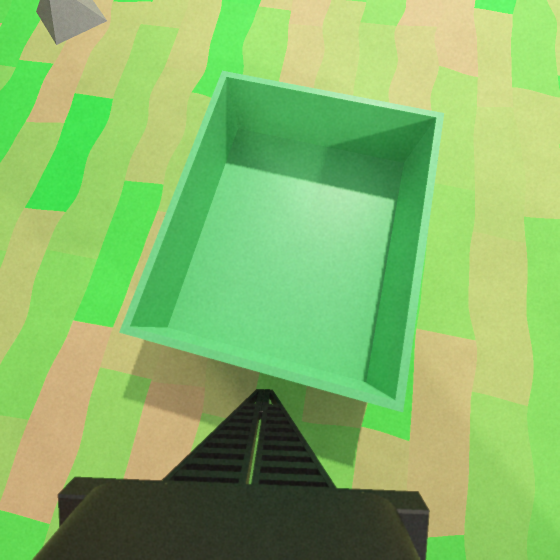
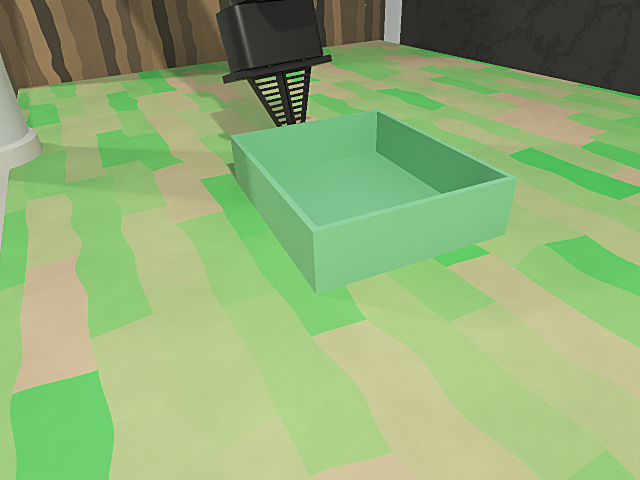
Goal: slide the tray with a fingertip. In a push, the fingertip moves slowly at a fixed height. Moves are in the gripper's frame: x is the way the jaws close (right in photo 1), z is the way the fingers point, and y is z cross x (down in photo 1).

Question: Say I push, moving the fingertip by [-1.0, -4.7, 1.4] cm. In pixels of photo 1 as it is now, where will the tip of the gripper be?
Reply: [251, 304]

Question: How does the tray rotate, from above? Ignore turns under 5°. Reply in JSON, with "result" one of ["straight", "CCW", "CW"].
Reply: {"result": "CW"}

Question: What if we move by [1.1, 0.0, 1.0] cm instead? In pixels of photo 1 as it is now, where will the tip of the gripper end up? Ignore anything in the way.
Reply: [283, 384]

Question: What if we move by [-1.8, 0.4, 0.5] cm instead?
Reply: [234, 392]
